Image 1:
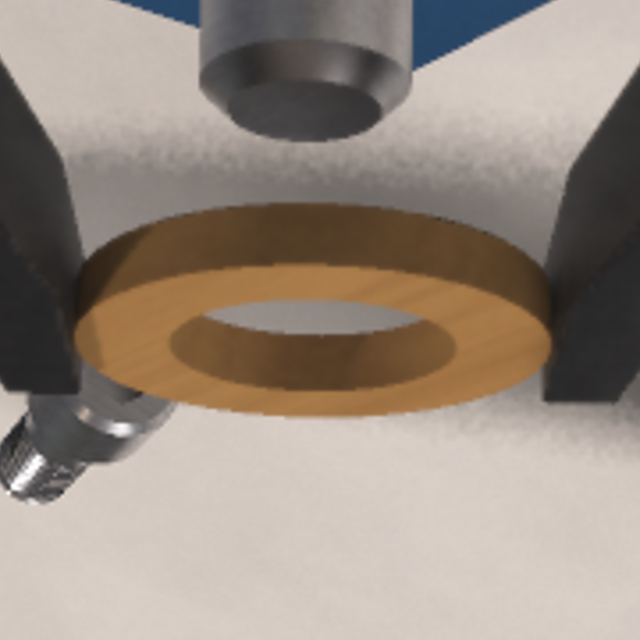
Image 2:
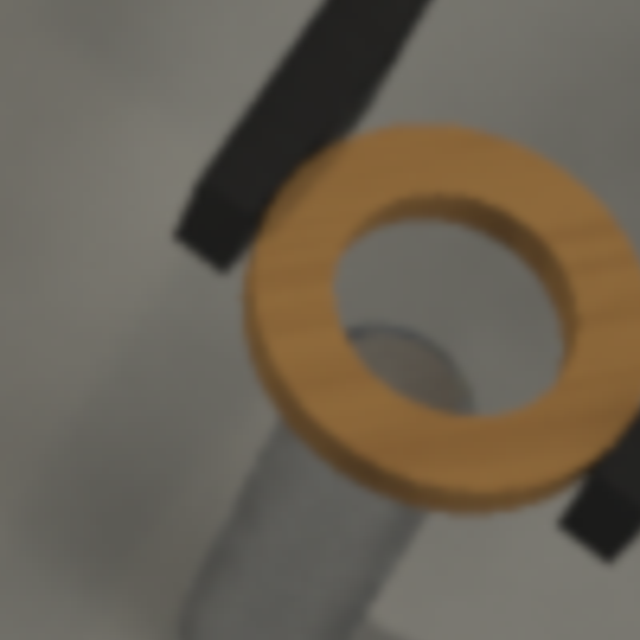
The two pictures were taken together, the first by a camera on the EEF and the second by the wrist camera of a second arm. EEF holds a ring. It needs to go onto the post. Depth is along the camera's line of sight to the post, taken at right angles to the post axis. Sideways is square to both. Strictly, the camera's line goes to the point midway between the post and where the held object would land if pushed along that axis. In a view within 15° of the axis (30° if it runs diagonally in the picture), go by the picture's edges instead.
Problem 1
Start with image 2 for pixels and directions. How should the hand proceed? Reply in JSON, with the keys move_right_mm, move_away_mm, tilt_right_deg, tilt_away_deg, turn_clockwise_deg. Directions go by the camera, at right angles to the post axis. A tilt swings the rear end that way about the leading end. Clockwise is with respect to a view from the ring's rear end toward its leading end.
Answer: {"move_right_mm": -0.8, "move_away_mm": 0.6, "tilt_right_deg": 0, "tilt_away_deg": 0, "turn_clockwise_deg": 0}
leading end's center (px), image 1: (314, 288)
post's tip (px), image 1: (304, 111)
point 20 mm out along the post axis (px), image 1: (299, 389)
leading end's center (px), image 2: (441, 329)
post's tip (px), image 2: (393, 393)
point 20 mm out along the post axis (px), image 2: (462, 272)
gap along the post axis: 12.7 mm
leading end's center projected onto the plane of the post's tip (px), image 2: (399, 404)
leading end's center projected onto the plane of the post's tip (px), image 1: (317, 114)
